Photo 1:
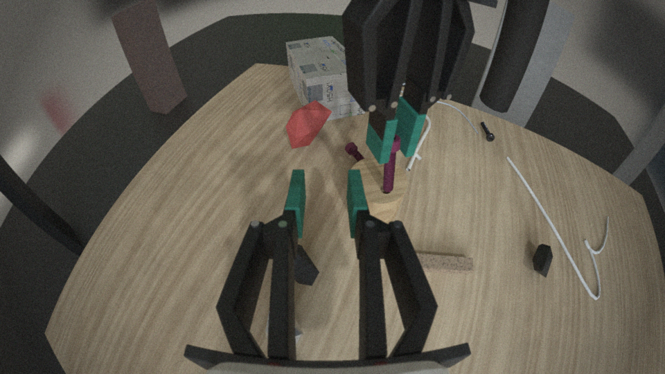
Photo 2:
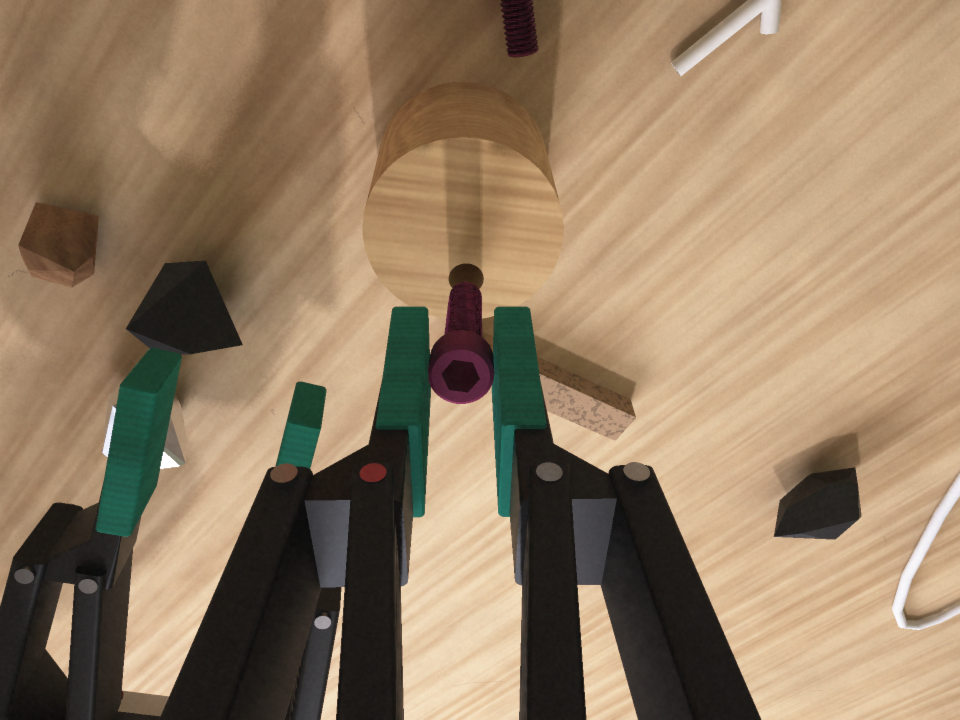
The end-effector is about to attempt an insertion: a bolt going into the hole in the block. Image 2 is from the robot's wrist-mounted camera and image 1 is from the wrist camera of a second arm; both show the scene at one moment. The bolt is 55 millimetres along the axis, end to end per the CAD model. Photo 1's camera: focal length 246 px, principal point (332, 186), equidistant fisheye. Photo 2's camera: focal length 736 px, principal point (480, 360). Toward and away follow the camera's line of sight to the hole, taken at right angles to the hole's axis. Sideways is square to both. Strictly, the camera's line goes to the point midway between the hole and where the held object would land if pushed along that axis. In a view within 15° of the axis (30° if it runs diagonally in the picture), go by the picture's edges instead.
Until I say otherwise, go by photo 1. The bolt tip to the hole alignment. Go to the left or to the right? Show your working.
Tip at (388, 188), hole at (385, 189)
Gap along the axis ≈ 5.3 mm
Pushed straight in, it lands at (387, 191)
Its miss has a component of 1.9 px to the right
Scale that way ≈ 1.05 px/mm
Offset = 1.9 / 1.05 = 1.8 mm
Answer: Left

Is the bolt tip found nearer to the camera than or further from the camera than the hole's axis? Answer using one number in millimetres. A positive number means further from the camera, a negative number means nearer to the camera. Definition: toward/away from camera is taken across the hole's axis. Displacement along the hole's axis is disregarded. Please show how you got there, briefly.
Photo 1: tip at (388, 188), hole at (385, 189)
Photo 2: tip at (465, 296), hole at (466, 278)
Let g be the gap along the axis, d the offset away from photo 1's camera, and s the offset to the right in photo 1
s ≈ 1.8 mm
In photo 1 it looks 1.3 mm out along the axis: 0.62 g + 0.79 d = 1.3
In photo 2 it looks 5.3 mm out along the axis: 0.5 g - 0.66 d + 0.56 s = 5.3
Solving: g = 5.3 mm, d = -2.5 mm
Answer: -2.5

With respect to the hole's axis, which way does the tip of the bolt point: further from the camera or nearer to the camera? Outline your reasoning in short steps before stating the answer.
Tip at (388, 188)
30 mm back along its center line: (389, 162)
If it were straight, that would be at (394, 166)
The difference has a component of 3.7 px further from the camera
At about 0.86 px/mm, that's 3.7 / 0.86 = 4.3 mm
Its tail end leans asin(4.3 / 30) = 8° that way, so its tip points nearer to the camera
Answer: Nearer

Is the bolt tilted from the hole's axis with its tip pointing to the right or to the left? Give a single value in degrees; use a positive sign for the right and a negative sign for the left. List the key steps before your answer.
Tip at (388, 188)
30 mm back along its center line: (389, 162)
If it were straight, that would be at (394, 166)
The difference has a component of 5.4 px to the left
At about 1.19 px/mm, that's 5.4 / 1.19 = 4.5 mm
Its tail end leans asin(4.5 / 30) = 9° that way, so its tip points to the right
Answer: 9
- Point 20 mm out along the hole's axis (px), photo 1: (389, 175)
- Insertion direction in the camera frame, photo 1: [0.01, 0.60, 0.80]
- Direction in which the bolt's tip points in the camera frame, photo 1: [0.10, 0.74, 0.67]
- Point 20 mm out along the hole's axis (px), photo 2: (466, 315)
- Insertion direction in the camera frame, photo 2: [-0.02, -0.59, 0.80]
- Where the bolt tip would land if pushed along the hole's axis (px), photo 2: (465, 287)
